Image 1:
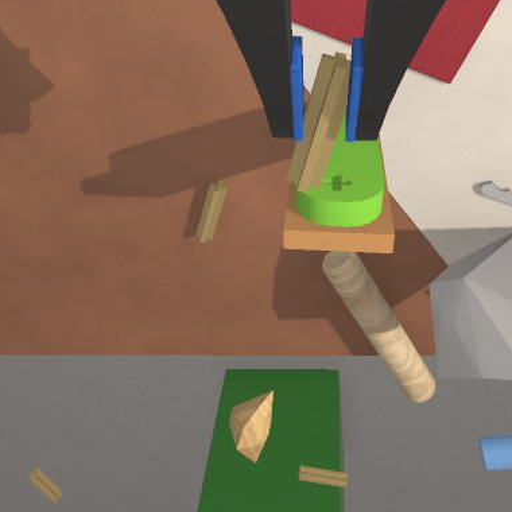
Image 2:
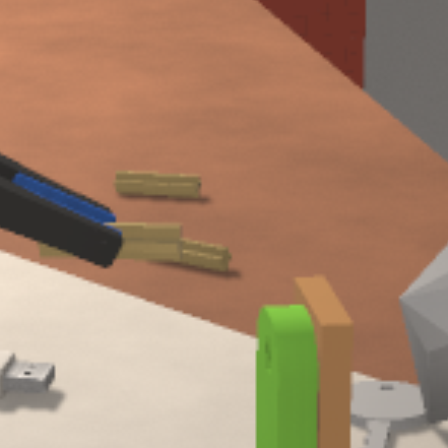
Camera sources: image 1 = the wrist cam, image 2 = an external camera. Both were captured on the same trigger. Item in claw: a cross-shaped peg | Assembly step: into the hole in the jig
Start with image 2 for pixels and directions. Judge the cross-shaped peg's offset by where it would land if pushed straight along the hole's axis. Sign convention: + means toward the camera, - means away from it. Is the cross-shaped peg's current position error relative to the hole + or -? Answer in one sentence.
The error is +.

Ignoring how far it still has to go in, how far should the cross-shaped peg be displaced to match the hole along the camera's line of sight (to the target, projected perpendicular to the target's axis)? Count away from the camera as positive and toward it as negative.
+18.4 mm

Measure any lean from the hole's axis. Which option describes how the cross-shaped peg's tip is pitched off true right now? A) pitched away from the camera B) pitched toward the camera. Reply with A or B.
B

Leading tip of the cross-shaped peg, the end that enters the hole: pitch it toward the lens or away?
Away

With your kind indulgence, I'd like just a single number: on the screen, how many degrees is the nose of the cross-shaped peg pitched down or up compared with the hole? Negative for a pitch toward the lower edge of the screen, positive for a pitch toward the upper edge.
-5°

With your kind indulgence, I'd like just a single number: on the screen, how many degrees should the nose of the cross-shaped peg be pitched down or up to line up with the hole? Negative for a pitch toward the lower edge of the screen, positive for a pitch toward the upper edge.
+5°

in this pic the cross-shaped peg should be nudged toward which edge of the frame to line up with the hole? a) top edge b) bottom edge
b

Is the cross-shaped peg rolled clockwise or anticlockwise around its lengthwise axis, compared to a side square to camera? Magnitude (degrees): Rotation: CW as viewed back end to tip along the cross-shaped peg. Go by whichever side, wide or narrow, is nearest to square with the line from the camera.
Can't tell exactly from this view: somewhere between 33 degrees clockwise and 7 degrees anticlockwise. I'd look again from closer, or from another side.

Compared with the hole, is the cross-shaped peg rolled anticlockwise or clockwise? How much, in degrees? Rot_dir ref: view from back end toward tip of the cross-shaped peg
0 degrees

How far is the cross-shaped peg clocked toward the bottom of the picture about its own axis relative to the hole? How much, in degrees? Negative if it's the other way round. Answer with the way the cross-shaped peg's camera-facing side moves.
0
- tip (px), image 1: (302, 181)
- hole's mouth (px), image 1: (336, 182)
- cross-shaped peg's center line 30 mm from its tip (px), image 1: (341, 60)
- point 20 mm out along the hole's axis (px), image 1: (339, 122)
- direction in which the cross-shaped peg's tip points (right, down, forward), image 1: [-0.24, 0.84, 0.49]
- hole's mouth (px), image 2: (268, 353)
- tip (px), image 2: (180, 242)
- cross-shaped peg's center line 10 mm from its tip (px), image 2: (133, 241)
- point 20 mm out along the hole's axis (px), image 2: (179, 358)
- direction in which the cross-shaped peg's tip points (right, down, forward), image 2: [0.99, 0.04, -0.10]
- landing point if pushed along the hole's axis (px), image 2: (277, 237)
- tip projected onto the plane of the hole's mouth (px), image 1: (302, 252)

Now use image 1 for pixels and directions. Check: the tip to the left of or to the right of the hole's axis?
left

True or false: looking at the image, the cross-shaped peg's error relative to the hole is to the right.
False

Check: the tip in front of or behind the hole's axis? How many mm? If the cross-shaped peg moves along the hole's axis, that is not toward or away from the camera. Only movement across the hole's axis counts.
in front, 29.9 mm
